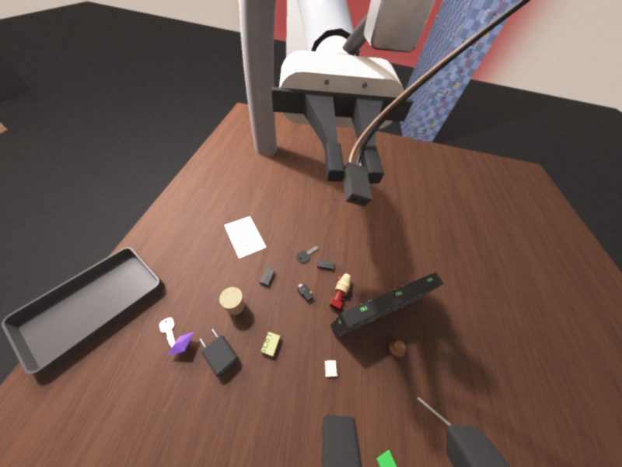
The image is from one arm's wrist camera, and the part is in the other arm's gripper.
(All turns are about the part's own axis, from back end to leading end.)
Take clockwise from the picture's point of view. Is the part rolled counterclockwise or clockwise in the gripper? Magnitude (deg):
clockwise, 17 degrees
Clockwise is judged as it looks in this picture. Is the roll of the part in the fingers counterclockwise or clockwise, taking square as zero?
clockwise
